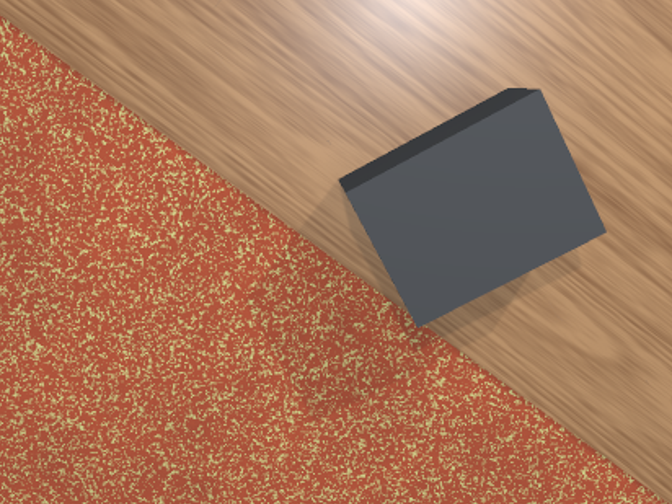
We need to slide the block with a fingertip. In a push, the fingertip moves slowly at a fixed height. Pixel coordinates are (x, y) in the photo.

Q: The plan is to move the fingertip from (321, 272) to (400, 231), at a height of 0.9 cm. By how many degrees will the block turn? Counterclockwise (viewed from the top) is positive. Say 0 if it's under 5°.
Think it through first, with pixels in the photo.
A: In the photo, it goes mostly right.
The center of mass is at (464, 204). Projected to the push's height, it's at (457, 199).
The push's line passes through the center of mass.
Pushing right, through the center of mass, slides it with almost no turn.
Answer: 0
